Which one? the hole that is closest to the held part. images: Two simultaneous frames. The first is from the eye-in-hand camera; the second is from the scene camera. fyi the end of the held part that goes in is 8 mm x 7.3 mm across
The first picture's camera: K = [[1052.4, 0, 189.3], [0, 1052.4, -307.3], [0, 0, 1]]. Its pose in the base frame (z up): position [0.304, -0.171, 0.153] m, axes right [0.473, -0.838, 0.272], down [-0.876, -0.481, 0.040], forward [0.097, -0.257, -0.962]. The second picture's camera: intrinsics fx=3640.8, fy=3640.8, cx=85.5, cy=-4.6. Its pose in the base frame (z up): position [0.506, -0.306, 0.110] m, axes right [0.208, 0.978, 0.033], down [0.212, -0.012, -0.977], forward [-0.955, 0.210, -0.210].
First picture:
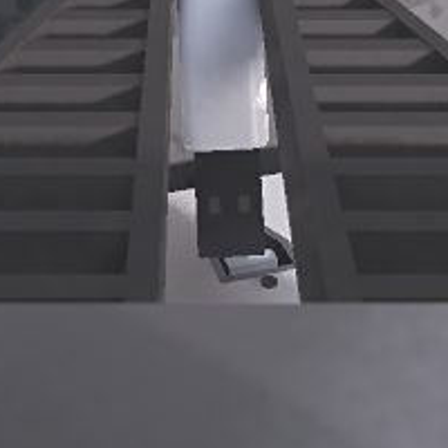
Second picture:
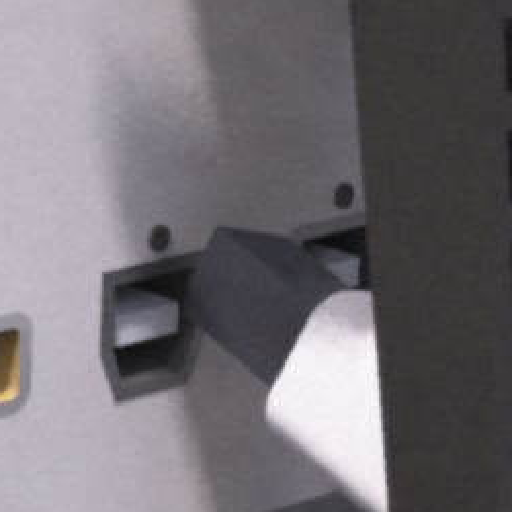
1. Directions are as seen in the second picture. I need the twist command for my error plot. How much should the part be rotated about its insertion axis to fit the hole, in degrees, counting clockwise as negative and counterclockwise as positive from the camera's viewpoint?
16°
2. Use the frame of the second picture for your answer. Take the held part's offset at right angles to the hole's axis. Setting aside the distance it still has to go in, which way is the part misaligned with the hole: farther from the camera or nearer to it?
Farther
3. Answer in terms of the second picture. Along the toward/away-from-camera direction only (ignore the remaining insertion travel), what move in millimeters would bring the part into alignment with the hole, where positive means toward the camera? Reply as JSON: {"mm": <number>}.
{"mm": 1.9}
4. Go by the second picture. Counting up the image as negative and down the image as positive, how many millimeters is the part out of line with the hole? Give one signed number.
-5.5 mm
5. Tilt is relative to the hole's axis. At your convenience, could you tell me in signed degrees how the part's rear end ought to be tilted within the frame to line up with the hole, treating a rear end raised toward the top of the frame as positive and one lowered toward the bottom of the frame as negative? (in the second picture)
+18°
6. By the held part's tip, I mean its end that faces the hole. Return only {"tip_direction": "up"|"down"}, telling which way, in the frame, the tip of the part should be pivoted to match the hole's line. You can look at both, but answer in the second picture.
{"tip_direction": "down"}
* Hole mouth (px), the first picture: (250, 252)
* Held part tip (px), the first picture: (231, 249)
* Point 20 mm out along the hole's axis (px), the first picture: (246, 97)
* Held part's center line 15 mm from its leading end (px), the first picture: (224, 116)
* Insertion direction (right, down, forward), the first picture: [0.03, 1.00, 0.05]
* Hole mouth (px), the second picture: (154, 327)
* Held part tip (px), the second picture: (228, 272)
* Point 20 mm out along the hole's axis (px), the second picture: (356, 396)
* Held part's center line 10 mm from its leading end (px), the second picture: (315, 345)
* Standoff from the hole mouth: 3.6 mm
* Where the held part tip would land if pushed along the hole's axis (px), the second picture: (194, 261)
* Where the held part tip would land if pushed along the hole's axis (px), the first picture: (232, 278)
